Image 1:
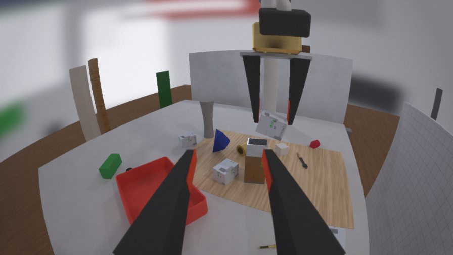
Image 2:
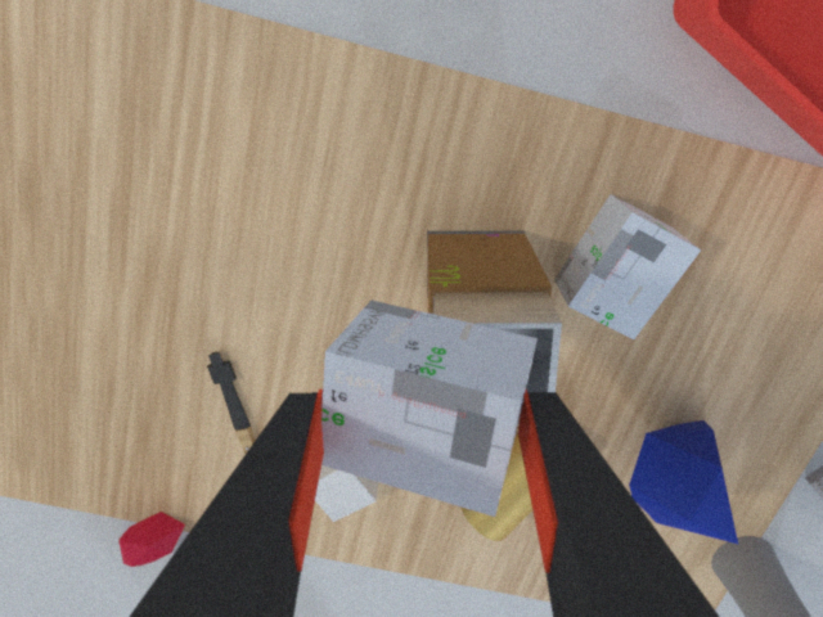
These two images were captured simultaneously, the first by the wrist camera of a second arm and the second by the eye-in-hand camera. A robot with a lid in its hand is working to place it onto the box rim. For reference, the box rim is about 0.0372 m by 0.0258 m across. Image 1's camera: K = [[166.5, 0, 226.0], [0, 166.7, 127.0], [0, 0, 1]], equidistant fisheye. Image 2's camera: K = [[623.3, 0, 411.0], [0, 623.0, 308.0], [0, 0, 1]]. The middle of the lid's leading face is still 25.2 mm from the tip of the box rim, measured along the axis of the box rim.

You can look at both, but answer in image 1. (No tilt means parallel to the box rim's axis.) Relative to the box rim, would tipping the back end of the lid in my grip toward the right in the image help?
No

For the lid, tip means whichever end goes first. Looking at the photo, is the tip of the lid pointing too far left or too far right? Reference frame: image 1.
It's pointing too far left.

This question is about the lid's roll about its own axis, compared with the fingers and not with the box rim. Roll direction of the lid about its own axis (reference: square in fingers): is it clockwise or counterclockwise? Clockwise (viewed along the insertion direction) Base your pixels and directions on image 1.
clockwise

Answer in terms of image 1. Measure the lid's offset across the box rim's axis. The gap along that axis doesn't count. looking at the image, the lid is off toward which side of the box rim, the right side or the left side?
the right side

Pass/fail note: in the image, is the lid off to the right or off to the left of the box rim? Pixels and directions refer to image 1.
Off to the right

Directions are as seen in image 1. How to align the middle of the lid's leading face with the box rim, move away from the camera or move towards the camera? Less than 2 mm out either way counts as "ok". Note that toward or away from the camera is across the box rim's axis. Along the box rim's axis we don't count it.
away

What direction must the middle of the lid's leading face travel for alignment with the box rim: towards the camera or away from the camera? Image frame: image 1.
away

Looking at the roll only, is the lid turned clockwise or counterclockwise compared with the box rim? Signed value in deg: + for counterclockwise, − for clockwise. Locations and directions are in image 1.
-7.2

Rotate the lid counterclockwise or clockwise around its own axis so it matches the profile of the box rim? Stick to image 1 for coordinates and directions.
counterclockwise
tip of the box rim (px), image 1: (257, 141)
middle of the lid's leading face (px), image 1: (268, 132)
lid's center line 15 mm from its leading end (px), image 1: (272, 124)
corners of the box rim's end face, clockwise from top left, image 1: (248, 137), (268, 139), (268, 146), (246, 144)
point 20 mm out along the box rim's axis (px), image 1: (258, 131)
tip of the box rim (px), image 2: (496, 361)
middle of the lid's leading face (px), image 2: (443, 371)
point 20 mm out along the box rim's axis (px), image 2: (504, 397)
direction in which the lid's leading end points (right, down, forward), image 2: [0.29, -0.40, 0.87]
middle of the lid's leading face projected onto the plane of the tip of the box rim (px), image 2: (440, 328)
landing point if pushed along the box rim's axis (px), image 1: (267, 145)
